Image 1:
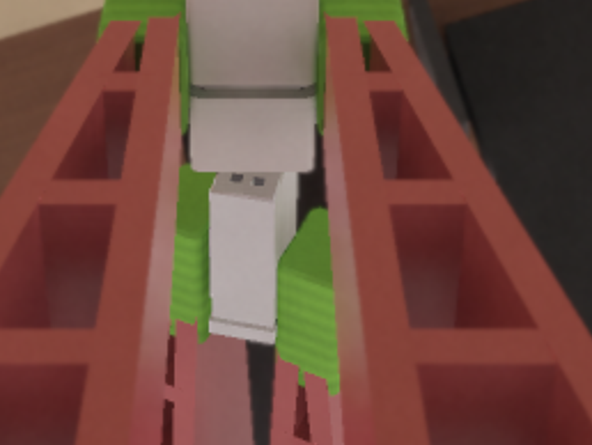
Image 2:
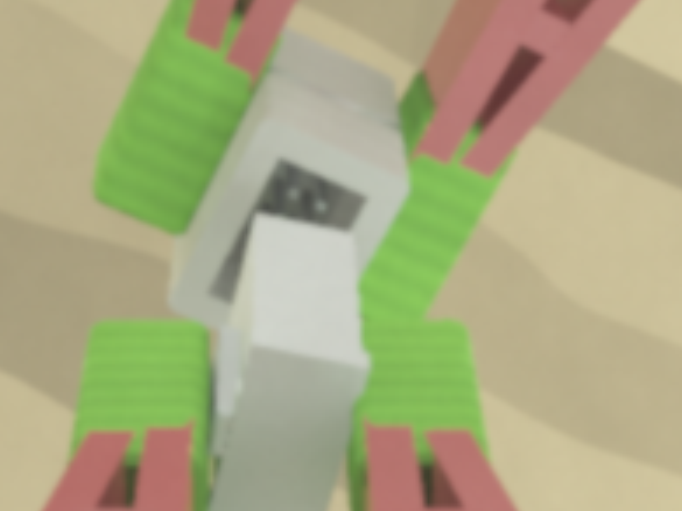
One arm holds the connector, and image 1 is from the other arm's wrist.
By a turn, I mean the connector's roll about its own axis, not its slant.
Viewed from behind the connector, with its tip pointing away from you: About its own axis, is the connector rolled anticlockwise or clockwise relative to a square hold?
Clockwise
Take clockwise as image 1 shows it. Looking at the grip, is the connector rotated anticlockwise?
Yes
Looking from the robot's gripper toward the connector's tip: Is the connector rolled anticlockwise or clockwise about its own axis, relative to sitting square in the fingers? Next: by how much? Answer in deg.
Clockwise, 13.3 degrees
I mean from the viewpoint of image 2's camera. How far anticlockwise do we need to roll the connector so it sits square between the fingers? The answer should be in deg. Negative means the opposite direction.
13.3
